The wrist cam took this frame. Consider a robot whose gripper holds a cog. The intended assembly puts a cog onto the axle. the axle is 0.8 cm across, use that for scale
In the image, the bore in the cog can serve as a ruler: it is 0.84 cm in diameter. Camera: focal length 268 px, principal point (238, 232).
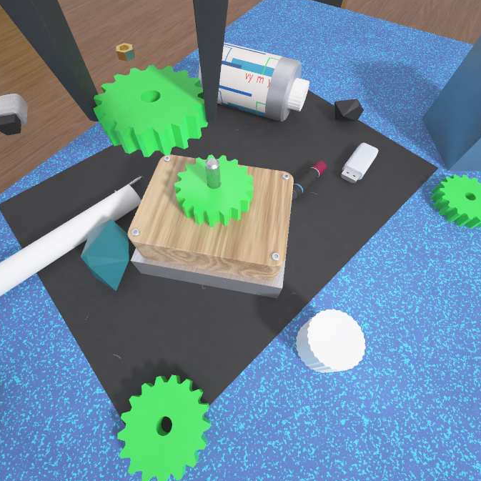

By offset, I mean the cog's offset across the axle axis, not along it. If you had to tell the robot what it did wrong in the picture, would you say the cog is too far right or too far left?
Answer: I'd say it's too far left.

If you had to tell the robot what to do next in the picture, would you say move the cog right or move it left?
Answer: I'd say move it right.

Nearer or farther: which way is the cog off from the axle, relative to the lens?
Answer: Farther

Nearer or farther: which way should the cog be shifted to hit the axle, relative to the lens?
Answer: Nearer

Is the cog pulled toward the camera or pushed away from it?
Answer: pushed
